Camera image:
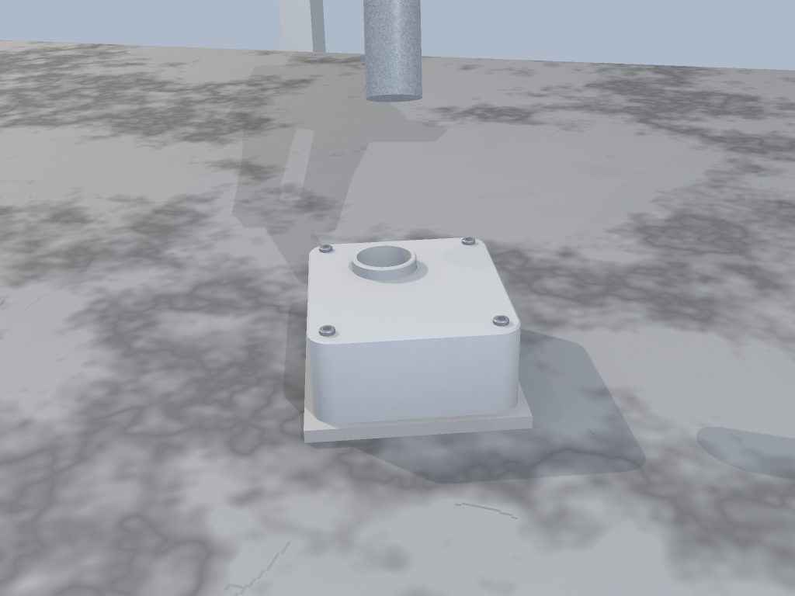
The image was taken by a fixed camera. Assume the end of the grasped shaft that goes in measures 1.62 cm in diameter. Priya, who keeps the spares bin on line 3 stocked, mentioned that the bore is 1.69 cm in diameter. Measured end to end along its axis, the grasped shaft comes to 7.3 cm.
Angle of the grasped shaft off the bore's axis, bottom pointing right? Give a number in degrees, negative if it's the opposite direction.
0

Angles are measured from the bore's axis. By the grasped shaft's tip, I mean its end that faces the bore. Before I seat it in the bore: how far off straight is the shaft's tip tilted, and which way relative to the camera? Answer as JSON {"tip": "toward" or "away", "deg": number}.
{"tip": "toward", "deg": 20}

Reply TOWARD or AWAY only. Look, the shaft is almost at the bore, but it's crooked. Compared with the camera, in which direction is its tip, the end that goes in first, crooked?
TOWARD

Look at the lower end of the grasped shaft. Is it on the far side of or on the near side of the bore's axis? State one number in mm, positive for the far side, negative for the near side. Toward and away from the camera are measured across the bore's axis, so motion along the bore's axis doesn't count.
3.3

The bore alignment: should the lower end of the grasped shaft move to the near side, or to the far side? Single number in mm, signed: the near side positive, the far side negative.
3.3

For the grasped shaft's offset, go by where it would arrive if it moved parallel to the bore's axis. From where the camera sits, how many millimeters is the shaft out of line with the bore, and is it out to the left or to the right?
4.4 mm, to the right

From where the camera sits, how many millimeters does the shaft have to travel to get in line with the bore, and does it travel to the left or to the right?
4.4 mm, to the left

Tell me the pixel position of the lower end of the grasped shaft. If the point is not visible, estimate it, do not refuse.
(394, 98)

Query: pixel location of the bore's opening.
(384, 256)

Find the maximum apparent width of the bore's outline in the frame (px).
55

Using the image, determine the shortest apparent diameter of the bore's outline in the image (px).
21

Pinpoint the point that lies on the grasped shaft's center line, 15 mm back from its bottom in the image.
(392, 45)

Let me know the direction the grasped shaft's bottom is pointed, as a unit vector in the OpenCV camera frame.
[0.02, 1.00, 0.09]

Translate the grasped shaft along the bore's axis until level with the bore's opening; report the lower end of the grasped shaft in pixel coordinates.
(398, 251)

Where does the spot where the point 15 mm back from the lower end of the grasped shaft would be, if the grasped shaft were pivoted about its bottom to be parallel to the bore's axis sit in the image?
(392, 44)
